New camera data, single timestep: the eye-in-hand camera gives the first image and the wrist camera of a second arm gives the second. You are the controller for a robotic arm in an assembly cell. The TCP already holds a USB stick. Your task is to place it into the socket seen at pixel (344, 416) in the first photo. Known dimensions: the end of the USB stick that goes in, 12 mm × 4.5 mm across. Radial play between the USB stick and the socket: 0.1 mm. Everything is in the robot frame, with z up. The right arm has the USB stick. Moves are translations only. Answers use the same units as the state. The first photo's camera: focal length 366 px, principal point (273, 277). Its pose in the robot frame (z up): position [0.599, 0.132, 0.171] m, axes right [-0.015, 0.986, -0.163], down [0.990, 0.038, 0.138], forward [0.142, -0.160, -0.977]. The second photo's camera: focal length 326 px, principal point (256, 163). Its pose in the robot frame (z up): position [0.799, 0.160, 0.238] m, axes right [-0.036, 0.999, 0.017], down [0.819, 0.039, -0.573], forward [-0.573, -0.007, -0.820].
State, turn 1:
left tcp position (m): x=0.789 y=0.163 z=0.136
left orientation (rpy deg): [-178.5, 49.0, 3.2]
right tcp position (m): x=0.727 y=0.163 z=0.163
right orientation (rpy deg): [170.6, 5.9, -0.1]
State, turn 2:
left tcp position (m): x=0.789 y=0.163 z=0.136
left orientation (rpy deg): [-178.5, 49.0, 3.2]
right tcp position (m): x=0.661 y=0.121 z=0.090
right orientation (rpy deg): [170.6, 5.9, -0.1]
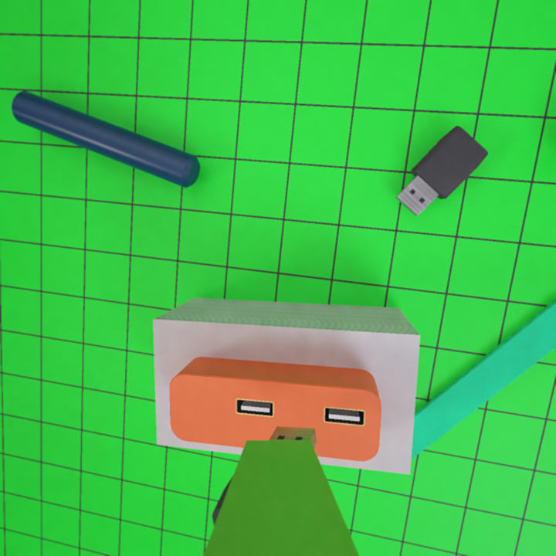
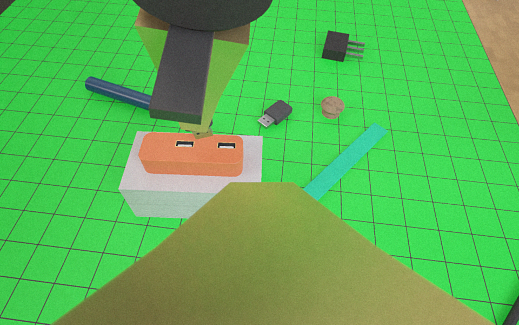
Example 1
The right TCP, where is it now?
x=0.661 y=0.121 z=0.090

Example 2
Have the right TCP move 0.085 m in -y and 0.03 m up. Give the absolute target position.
x=0.661 y=0.036 z=0.120

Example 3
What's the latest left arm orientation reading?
[-178.5, 49.0, 3.2]

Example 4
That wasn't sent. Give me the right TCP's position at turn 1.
x=0.727 y=0.163 z=0.163

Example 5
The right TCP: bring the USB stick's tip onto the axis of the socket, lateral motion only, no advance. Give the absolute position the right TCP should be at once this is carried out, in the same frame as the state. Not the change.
x=0.660 y=0.135 z=0.090
